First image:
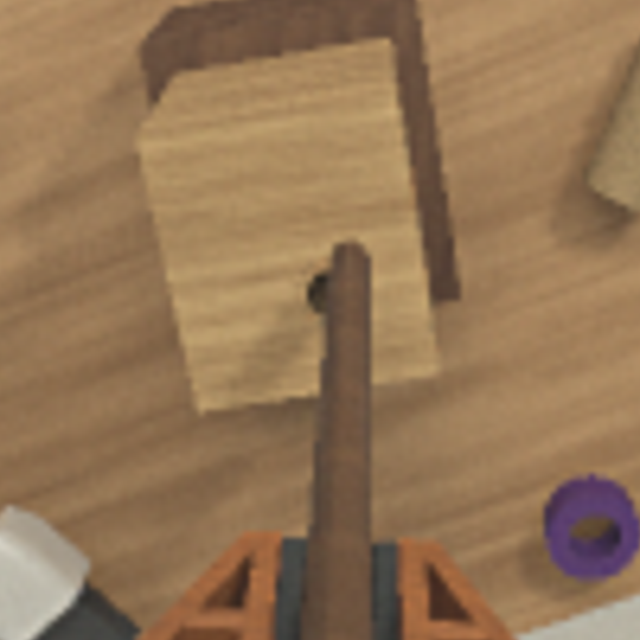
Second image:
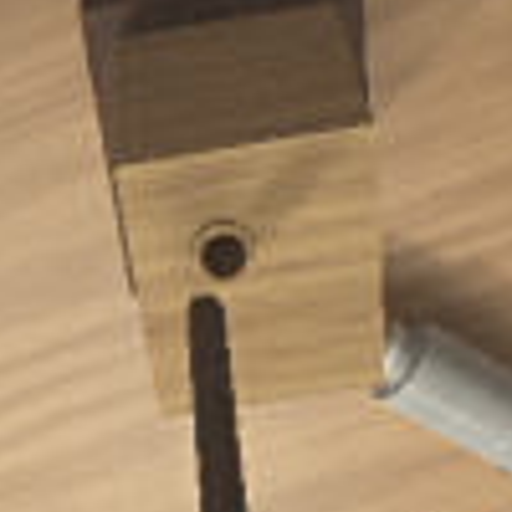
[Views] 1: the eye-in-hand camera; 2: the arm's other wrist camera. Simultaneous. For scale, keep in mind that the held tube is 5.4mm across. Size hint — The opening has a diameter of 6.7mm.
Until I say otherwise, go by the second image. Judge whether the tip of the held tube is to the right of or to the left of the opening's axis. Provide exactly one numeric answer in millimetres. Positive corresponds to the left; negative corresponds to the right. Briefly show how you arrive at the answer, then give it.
Tip at (205,311), opening at (223,256)
Gap along the axis ≈ 4.4 mm
Pushed straight in, it lands at (203,296)
Its miss has a component of 24.2 px to the left
Scale that way ≈ 7.21 px/mm
Offset = 24.2 / 7.21 = 3.4 mm
So: 3.4
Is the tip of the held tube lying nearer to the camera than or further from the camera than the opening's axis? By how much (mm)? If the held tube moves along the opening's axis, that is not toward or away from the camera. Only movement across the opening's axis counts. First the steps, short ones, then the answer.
The second image: tip at (205,311), opening at (223,256)
The first image: tip at (349,260), opening at (331,294)
Let g be the gap along the axis, d the offset away from the second image's camera, and s the offset to the right in the second image
s ≈ -3.4 mm
In the second image it looks 6.8 mm out along the axis: 0.44 g + 0.9 d + 0.02 s = 6.8
In the first image it looks -4.6 mm out along the axis: 0.29 g - 0.94 d + 0.21 s = -4.6
Solving: g = 4.4 mm, d = 5.5 mm
So: further, 5.5 mm
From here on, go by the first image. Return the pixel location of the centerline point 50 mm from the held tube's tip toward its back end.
(345,391)
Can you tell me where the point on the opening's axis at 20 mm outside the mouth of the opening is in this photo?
(328,341)
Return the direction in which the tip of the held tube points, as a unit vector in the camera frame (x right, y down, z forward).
[-0.01, -0.45, 0.90]
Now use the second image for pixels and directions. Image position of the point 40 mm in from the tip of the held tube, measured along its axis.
(221,480)
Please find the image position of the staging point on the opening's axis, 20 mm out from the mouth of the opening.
(232,329)
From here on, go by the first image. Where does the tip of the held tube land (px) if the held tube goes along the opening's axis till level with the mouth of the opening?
(350,251)
